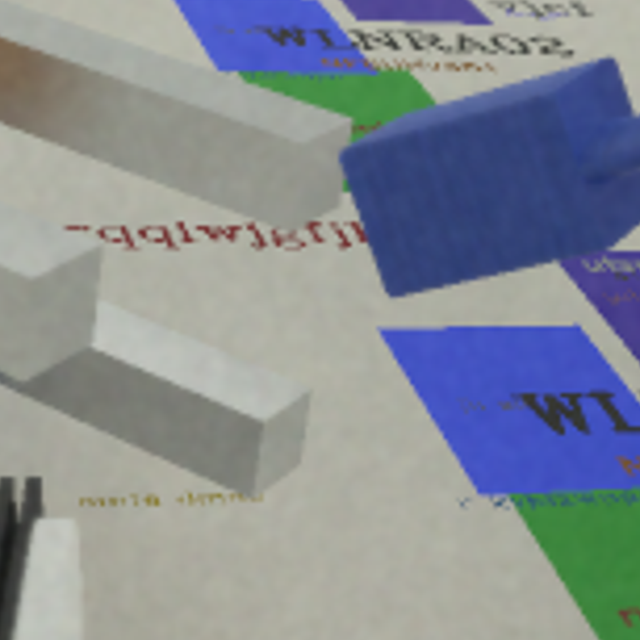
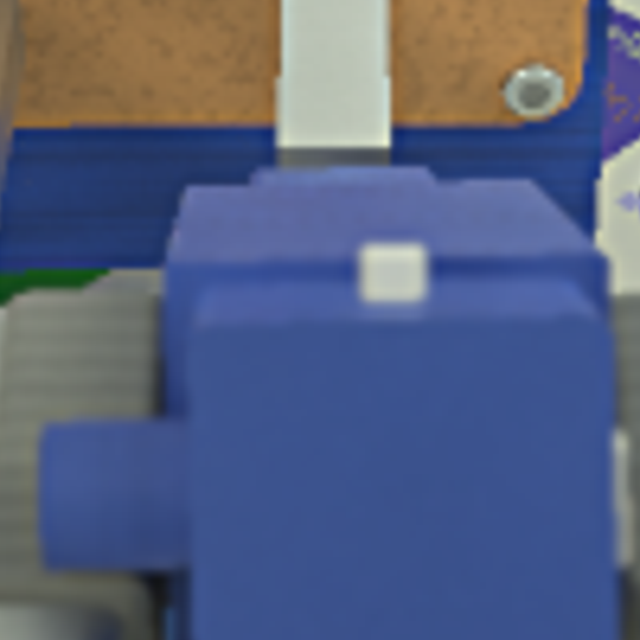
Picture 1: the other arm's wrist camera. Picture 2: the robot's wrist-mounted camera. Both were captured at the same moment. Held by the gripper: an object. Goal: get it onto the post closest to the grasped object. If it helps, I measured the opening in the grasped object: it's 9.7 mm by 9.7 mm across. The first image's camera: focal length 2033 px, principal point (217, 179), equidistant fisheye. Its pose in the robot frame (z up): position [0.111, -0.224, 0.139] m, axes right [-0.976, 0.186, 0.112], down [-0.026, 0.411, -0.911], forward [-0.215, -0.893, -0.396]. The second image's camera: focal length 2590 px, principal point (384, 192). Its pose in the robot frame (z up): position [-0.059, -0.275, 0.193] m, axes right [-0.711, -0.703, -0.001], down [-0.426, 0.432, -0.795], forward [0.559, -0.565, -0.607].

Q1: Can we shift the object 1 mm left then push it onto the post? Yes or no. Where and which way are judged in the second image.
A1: No. Tilt the object's back end 31 deg away from the camera, pivoting on its leading end. Then make that move, and guide it straight on.

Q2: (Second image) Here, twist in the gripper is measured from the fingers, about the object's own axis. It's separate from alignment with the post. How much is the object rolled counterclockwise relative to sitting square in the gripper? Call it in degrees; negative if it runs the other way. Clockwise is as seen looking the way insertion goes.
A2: 1
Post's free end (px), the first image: (322, 175)
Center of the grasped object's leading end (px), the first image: (396, 204)
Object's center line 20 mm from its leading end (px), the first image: (588, 155)
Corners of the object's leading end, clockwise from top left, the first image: (334, 152), (406, 112), (454, 253), (386, 302)
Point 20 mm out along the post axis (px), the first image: (512, 245)
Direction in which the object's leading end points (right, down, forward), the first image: [-0.78, 0.22, 0.58]
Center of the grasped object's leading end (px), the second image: (342, 257)
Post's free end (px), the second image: (334, 192)
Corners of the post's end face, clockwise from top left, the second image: (277, 148), (390, 147), (390, 236), (280, 236)
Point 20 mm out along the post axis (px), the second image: (333, 355)
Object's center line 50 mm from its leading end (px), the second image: (368, 370)
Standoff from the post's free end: 8 mm
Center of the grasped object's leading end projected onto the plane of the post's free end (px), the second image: (342, 197)
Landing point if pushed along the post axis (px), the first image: (324, 178)
